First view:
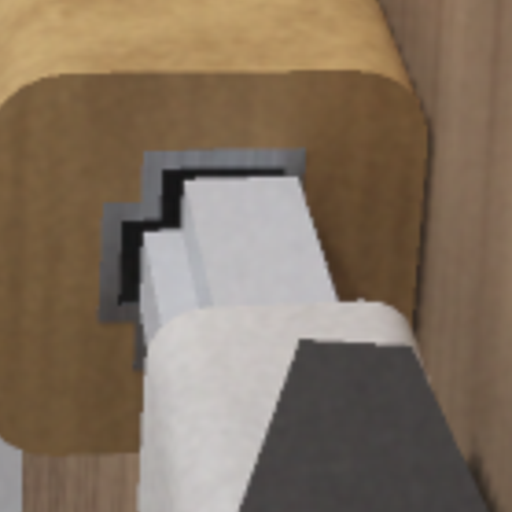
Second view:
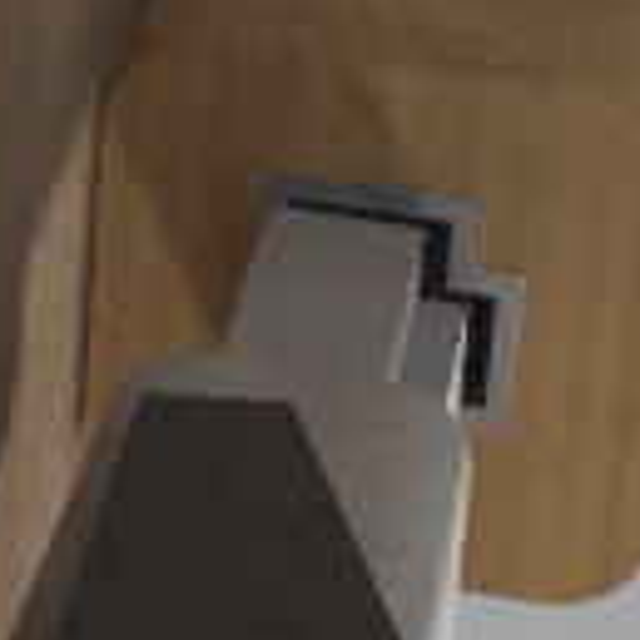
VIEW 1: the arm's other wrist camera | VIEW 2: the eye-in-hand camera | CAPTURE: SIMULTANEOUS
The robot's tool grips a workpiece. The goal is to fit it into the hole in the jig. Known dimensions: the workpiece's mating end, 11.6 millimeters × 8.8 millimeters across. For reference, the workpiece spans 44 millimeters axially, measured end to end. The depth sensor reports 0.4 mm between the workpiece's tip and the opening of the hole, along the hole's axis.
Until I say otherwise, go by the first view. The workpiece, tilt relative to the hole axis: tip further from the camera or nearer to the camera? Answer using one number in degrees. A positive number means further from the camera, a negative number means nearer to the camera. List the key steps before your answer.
Tip at [234, 263]
10 mm back along its center line: [260, 363]
If it were straight, that would be at [255, 360]
The difference has a component of 4.4 px further from the camera
At about 15.76 px/mm, that's 4.4 / 15.76 = 0.3 mm
Its tail end leans asin(0.3 / 10) = 2° that way, so its tip points nearer to the camera
Answer: -2
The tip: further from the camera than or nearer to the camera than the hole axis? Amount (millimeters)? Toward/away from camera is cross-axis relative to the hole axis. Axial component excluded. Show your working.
The first view: tip at [234, 263], hole at [218, 260]
The second view: tip at [338, 334], hole at [359, 333]
Let g be the gap along the axis, d the offset away from the first view's camera, and s the offset to the right in the first view
s ≈ 0.9 mm
In the first view it looks 0.4 mm out along the axis: 0.52 g + 0.85 d - 0.01 s = 0.4
In the second view it looks 0.3 mm out along the axis: 0.52 g - 0.81 d + 0.28 s = 0.3
Solving: g = 0.4 mm, d = 0.2 mm
Answer: Further, 0.2 mm
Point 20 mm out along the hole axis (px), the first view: [260, 469]
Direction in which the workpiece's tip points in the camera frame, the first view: [-0.19, -0.31, 0.93]
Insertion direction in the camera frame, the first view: [-0.16, -0.29, 0.94]
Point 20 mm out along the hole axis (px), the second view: [300, 611]
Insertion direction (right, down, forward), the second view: [0.16, -0.27, 0.95]
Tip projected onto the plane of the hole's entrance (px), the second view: [339, 330]
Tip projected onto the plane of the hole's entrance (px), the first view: [234, 260]
